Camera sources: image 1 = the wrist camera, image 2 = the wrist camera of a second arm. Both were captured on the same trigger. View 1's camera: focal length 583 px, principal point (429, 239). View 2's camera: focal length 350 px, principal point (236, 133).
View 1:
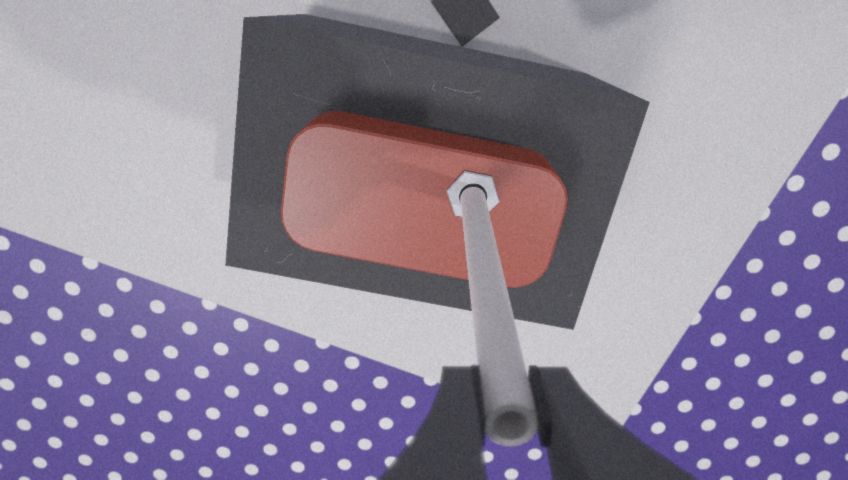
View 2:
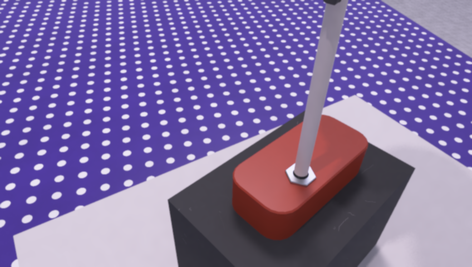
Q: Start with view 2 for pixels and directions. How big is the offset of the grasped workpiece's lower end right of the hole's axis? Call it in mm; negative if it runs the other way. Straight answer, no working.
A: -0.1
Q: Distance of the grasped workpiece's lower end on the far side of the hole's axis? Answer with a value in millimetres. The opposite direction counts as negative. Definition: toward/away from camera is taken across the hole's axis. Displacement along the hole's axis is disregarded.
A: 0.2
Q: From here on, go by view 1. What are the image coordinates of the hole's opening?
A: (473, 196)
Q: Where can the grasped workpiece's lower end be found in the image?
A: (472, 198)
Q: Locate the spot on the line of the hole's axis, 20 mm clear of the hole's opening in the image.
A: (476, 218)
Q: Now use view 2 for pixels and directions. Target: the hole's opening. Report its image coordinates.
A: (300, 173)
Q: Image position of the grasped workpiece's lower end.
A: (300, 171)
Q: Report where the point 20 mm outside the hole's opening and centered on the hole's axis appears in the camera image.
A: (306, 146)
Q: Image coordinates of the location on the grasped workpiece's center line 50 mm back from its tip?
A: (316, 96)
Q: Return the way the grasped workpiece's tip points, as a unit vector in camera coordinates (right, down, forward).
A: [-0.03, 0.76, 0.65]
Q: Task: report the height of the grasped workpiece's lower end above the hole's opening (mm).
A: 1.4 mm
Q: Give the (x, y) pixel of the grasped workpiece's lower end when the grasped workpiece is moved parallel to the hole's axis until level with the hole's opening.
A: (300, 173)
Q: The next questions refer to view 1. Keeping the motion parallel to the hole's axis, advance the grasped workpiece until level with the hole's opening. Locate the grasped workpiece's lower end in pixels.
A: (472, 197)
